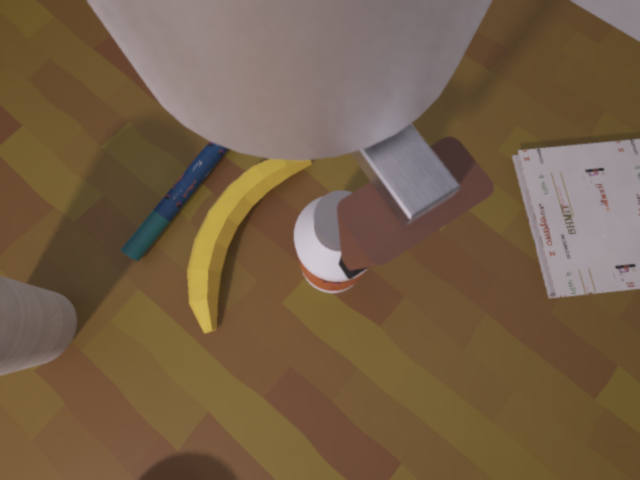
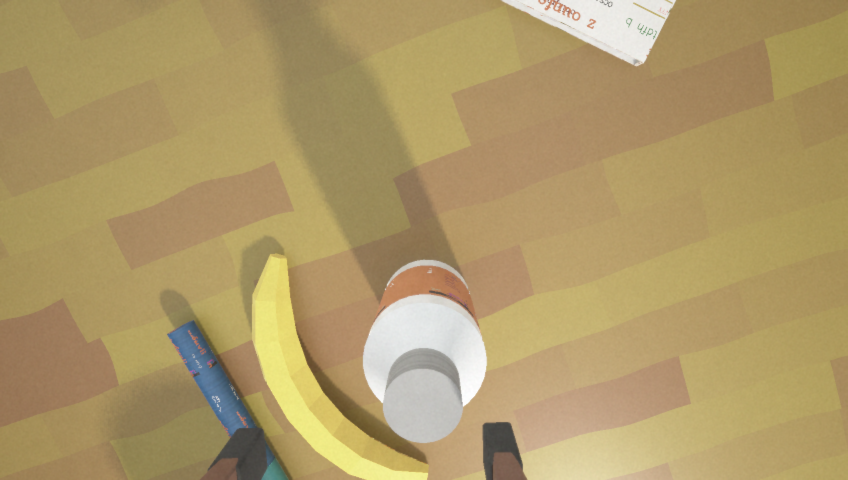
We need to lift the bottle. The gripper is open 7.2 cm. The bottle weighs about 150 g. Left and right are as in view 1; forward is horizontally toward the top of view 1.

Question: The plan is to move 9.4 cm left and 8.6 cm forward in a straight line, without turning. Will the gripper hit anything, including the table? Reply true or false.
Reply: false
